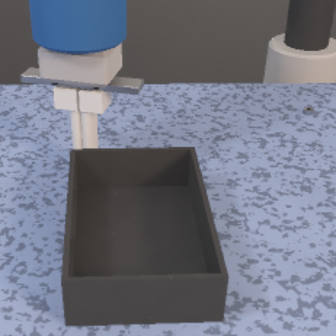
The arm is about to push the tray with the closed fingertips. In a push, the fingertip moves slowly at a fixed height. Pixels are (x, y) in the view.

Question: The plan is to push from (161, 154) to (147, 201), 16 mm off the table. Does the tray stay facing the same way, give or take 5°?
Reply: Yes
